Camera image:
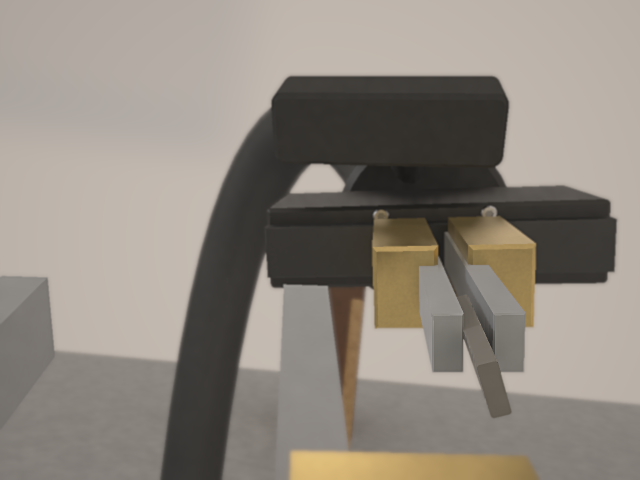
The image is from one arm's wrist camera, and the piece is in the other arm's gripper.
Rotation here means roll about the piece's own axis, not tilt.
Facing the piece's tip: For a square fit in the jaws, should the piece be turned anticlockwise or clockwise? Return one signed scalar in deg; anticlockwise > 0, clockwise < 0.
-15
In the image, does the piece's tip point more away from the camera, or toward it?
Toward
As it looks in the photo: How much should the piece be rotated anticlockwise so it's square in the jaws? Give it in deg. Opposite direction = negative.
-15
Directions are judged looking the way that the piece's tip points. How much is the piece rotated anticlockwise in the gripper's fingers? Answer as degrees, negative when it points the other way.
-15
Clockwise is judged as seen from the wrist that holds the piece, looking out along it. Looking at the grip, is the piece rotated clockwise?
Yes
